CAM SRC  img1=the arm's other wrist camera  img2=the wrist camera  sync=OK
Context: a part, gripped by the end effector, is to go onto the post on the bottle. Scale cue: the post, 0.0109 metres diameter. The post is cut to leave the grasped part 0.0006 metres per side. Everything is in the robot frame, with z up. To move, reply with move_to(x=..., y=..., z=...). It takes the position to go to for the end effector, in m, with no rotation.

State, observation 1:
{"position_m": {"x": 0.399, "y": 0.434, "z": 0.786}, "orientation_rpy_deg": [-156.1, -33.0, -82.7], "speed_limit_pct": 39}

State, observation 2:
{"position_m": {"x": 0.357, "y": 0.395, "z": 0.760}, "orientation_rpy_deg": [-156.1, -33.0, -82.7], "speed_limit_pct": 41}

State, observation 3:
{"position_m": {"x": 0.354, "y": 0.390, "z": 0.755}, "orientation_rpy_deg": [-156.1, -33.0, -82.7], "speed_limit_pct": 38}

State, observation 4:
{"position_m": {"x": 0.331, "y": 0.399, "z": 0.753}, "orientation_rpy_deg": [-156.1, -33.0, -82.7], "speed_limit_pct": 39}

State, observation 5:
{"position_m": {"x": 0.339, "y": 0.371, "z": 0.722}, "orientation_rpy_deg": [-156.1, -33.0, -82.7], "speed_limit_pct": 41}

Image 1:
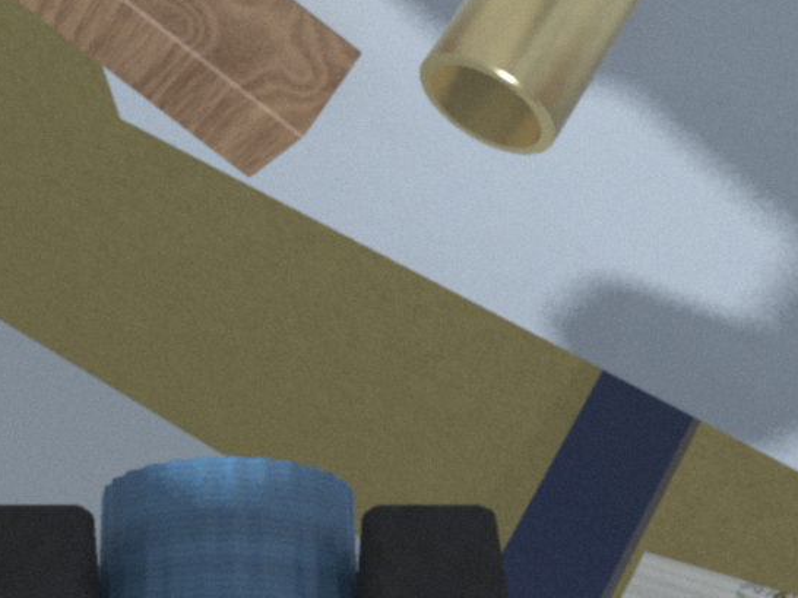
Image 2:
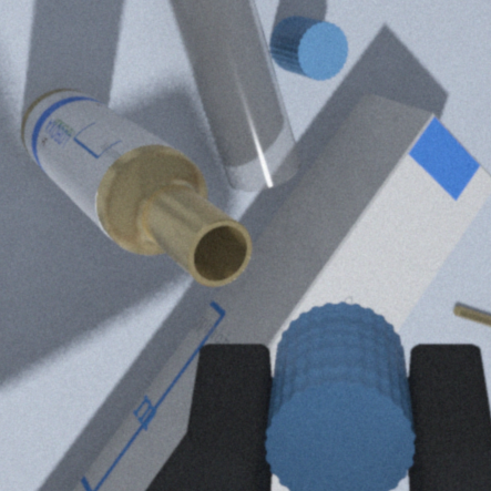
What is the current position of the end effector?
{"x": 0.339, "y": 0.371, "z": 0.722}

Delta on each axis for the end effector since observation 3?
{"x": -0.015, "y": -0.019, "z": -0.033}

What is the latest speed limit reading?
41%

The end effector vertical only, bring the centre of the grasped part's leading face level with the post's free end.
move_to(x=0.339, y=0.371, z=0.689)
